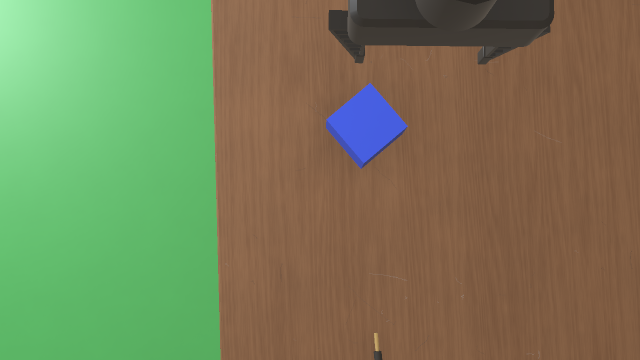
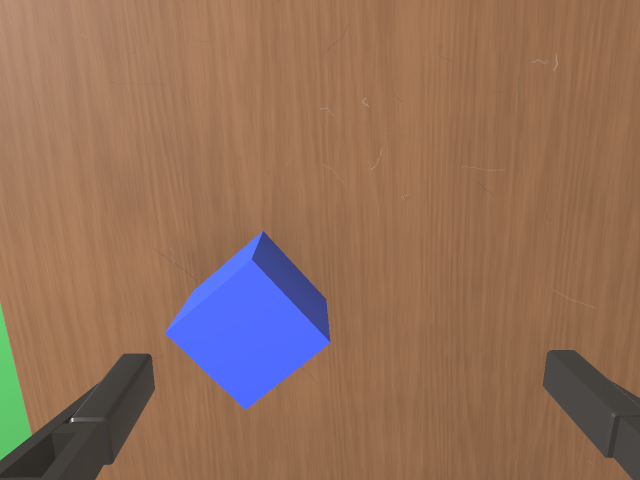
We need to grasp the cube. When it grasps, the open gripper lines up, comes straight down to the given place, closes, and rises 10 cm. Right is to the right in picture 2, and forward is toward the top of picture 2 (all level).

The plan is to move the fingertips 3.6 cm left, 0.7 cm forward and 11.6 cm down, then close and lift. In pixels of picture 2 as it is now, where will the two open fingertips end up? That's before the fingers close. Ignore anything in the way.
(156, 231) and (354, 231)

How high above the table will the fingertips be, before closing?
3.6 cm

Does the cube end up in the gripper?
No.

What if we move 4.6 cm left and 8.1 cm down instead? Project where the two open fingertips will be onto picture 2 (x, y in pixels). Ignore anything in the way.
(103, 269) and (336, 268)

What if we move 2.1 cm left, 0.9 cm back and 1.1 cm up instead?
(45, 435) and (470, 430)

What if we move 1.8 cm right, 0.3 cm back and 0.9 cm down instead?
(233, 363) and (589, 359)
